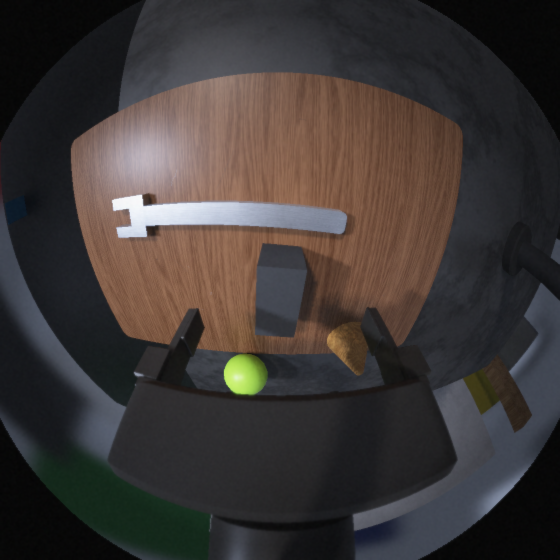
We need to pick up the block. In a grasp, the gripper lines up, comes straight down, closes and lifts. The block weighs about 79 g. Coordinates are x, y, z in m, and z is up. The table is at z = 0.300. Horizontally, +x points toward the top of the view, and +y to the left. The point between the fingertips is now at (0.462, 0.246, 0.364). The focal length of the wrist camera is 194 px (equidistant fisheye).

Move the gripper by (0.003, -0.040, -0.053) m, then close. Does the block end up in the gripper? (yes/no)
no
